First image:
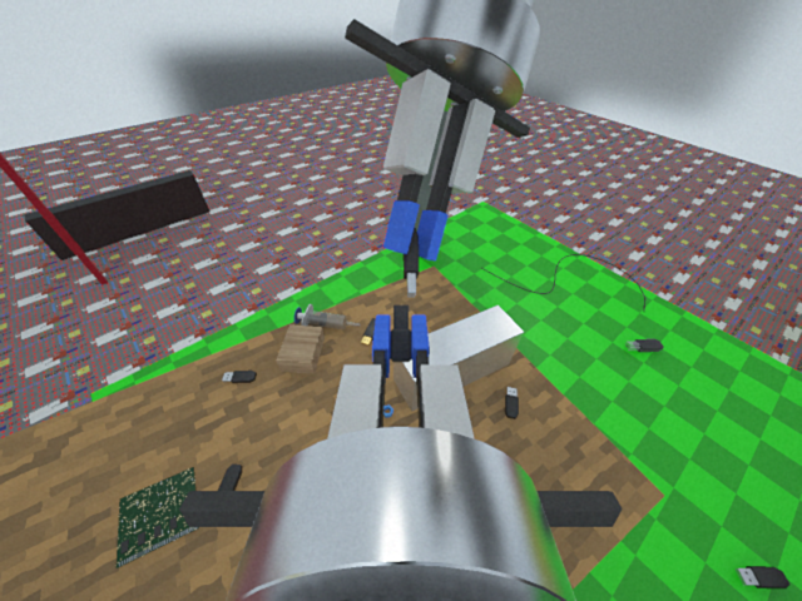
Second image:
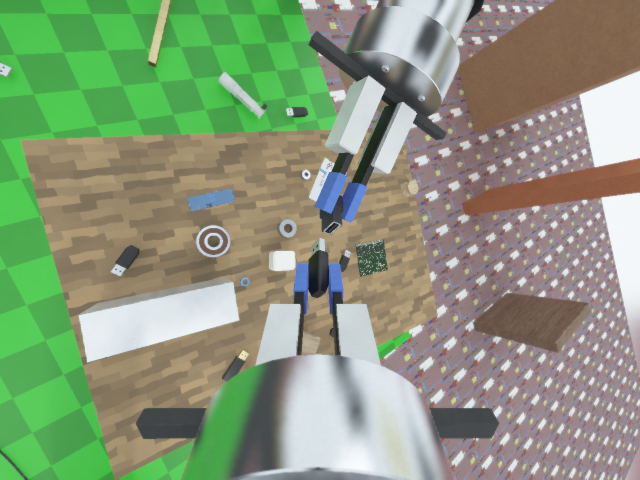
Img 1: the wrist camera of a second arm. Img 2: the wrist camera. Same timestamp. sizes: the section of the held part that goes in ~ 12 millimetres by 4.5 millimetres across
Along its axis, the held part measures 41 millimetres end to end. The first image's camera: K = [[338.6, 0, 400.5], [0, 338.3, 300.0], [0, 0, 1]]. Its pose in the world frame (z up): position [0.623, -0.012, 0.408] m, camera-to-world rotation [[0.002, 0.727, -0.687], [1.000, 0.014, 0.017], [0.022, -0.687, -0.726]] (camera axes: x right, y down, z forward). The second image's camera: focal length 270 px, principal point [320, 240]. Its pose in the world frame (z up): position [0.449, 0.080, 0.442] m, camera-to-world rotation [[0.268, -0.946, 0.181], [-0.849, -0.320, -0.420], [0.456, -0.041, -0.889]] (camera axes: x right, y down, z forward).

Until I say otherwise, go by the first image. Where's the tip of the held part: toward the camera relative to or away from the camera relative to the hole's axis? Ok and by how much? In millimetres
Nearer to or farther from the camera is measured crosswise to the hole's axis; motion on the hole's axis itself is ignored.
Away, 9.9 mm
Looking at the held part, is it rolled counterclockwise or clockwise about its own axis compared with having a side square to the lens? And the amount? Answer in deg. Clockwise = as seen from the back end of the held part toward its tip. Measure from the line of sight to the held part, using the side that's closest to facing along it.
Unclear from this view: somewhere between 10° clockwise and 20° counterclockwise. I'd look again from closer, or from another side.
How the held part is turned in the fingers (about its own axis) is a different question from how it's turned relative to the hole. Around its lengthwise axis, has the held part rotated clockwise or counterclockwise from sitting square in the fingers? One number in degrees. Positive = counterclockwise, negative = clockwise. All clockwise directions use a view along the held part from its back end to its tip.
-30
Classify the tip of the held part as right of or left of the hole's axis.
Right
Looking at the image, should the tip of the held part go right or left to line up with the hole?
Left
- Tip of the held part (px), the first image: [411, 295]
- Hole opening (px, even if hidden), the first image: [401, 307]
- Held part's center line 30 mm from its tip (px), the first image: [410, 247]
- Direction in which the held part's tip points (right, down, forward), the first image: [0.01, 0.97, -0.23]
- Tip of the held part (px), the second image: [317, 242]
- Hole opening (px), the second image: [331, 228]
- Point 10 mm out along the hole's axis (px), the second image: [332, 239]
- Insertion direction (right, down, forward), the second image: [0.00, -0.79, 0.61]
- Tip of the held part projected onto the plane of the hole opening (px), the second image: [318, 232]
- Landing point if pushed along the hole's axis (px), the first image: [411, 311]
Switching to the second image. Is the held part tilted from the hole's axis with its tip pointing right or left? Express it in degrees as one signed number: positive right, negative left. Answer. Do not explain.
-1
